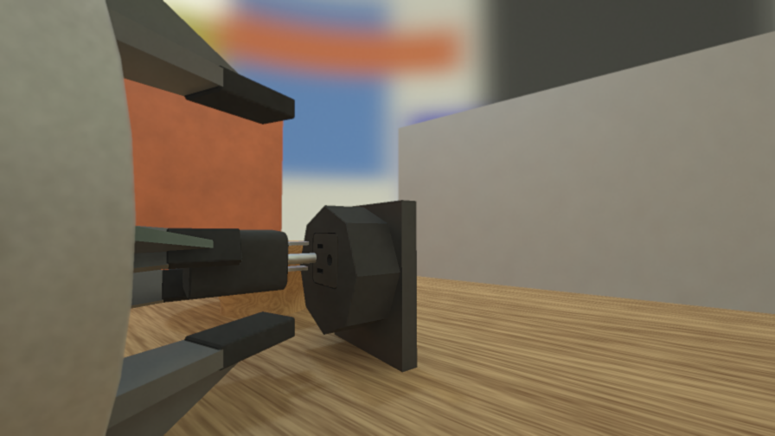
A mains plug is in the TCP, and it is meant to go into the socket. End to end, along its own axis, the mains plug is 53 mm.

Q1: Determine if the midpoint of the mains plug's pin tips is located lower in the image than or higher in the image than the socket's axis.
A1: Higher

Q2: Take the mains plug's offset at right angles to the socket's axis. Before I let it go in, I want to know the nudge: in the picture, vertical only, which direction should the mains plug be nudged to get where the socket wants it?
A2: Down

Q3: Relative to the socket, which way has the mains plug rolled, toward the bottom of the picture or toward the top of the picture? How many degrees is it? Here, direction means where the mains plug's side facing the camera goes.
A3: Down, 3 deg

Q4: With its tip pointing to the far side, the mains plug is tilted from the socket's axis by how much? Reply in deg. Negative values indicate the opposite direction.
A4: 0

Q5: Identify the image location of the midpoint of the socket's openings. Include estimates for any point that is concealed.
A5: [324, 259]

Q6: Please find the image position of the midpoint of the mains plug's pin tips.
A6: [310, 256]

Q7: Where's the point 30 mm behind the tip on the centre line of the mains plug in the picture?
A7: [246, 259]

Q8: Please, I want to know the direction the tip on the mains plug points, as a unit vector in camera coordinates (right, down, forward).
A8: [0.81, 0.02, 0.59]

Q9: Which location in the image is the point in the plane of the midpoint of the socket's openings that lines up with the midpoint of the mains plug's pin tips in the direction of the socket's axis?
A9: [322, 255]

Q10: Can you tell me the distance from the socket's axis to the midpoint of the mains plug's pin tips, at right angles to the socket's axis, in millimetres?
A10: 3 mm
